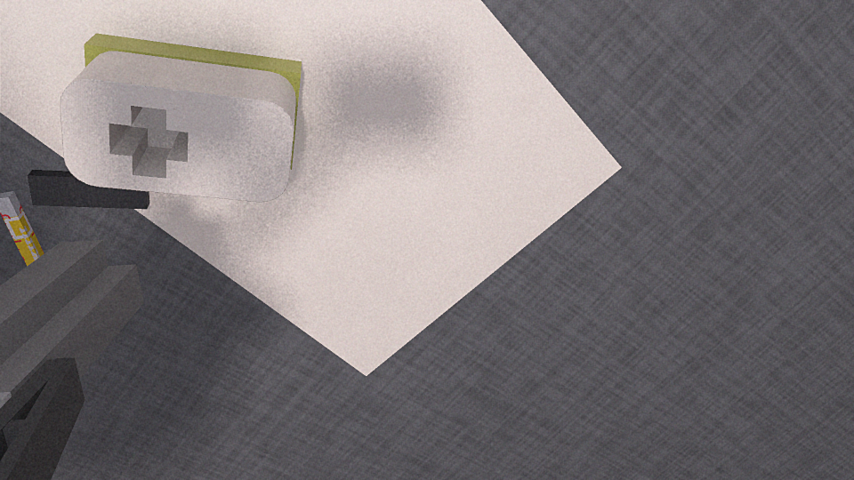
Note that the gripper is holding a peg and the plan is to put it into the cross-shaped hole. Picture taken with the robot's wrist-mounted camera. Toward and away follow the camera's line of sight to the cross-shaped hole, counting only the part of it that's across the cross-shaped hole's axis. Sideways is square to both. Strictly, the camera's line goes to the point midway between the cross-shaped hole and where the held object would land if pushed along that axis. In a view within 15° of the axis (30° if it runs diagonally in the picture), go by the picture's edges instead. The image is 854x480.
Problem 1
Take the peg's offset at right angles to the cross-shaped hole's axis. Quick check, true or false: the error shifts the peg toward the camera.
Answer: False
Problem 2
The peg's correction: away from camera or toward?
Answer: Toward the camera.
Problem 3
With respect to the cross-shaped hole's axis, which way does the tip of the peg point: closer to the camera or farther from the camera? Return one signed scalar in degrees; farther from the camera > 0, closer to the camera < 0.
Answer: +6
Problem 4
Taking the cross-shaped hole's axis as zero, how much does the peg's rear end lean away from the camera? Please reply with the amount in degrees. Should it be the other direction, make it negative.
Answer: -6
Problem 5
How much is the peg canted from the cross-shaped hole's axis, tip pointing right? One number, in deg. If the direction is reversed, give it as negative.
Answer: +11
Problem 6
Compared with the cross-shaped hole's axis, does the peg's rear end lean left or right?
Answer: left
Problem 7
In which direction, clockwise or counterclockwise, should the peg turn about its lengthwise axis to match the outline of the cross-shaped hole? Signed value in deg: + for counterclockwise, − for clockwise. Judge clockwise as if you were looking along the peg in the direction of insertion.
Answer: -12
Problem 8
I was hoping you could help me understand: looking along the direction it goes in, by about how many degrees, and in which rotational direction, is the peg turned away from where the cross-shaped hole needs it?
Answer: 12° counterclockwise
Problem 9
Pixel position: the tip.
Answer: (93, 285)
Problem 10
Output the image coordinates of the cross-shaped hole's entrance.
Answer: (149, 143)
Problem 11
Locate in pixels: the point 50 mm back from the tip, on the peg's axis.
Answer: (8, 364)
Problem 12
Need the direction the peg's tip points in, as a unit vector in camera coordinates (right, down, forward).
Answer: [-0.03, -0.33, 0.94]
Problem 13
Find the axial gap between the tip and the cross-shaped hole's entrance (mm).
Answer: 85.9 mm
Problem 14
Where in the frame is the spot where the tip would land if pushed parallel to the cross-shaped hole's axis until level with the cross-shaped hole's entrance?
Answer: (148, 171)
